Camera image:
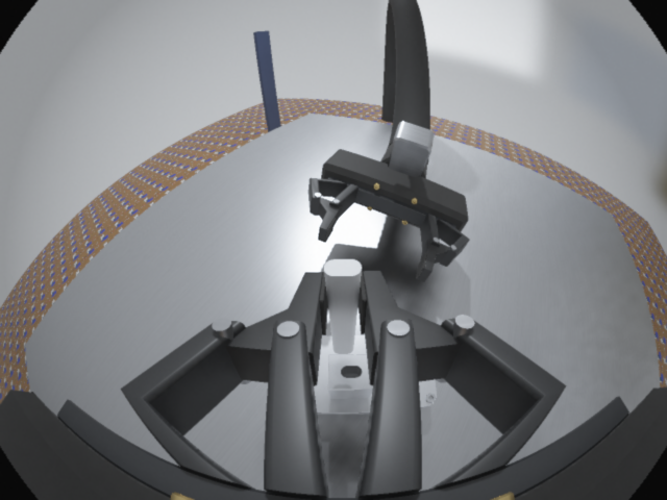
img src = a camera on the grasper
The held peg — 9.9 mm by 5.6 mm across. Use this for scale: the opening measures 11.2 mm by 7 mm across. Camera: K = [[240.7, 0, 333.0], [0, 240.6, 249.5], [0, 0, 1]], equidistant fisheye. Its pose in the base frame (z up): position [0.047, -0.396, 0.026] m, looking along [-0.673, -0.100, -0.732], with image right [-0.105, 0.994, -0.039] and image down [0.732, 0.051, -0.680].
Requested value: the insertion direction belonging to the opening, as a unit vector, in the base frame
[0.00, 0.00, -1.00]
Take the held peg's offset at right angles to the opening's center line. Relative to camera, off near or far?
Far
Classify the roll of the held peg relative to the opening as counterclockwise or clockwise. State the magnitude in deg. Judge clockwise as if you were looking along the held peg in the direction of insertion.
0°
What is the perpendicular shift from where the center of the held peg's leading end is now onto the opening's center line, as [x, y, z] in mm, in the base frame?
[7.4, 4.8, 0.0]
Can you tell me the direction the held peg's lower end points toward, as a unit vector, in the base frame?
[0.00, 0.00, -1.00]
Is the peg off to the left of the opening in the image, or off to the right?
It's off to the left.
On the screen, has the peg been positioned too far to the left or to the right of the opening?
It has been positioned too far to the left.
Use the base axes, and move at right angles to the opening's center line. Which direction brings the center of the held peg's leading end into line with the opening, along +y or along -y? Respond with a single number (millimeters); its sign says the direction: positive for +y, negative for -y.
5
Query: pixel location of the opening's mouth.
(351,371)
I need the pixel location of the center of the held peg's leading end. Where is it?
(343,348)
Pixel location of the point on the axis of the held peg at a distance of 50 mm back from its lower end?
(343,293)
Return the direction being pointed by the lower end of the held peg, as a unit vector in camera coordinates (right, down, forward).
[0.04, 0.68, 0.73]
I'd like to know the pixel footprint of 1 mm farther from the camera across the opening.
1.8
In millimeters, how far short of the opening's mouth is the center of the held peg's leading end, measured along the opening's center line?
Unclear when looking along the axis: probably 4 to 18 mm. A look from the side would settle it.
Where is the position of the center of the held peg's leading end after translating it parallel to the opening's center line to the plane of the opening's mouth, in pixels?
(343,358)
